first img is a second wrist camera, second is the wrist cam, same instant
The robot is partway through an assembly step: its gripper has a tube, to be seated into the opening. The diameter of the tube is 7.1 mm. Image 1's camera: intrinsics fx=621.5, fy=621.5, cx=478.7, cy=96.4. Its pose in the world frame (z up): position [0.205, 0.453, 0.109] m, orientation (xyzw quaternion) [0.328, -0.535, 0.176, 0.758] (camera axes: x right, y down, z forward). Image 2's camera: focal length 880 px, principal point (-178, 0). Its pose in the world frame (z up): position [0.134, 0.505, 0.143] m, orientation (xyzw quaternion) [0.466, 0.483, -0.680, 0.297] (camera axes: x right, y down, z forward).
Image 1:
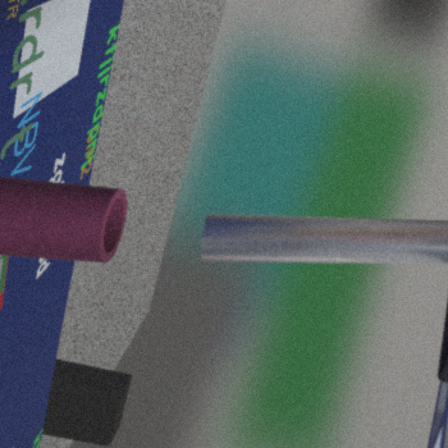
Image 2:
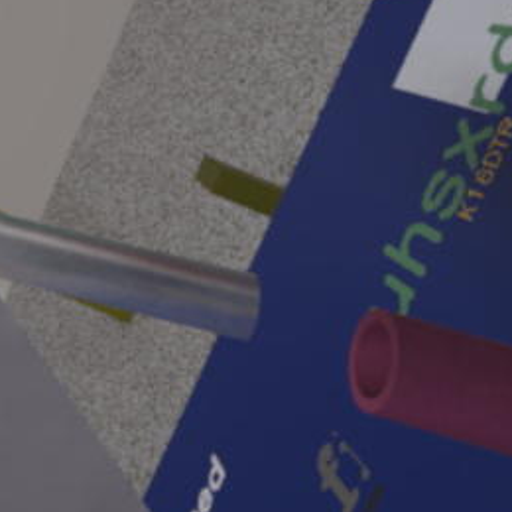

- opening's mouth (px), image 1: (114, 225)
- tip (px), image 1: (206, 237)
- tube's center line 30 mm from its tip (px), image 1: (403, 241)
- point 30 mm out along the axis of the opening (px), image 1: (325, 243)
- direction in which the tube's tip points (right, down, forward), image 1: [-0.97, -0.08, -0.24]
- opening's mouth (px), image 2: (372, 359)
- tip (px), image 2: (249, 307)
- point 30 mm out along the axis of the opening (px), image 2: (82, 275)
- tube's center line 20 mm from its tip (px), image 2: (60, 260)
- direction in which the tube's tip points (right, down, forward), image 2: [0.96, 0.18, -0.23]
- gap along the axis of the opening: 1.24 cm
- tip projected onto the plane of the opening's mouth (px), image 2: (372, 342)
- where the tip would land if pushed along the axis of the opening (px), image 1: (116, 229)
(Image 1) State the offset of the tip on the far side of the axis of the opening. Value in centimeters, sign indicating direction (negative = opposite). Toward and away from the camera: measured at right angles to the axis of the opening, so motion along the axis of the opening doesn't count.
0.16
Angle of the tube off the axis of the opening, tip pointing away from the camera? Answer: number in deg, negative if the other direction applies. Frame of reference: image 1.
0
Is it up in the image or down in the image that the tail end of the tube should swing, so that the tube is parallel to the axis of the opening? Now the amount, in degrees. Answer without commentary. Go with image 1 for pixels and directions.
down, 4°
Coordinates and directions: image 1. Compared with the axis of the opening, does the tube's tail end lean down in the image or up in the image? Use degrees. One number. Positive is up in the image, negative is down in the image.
4
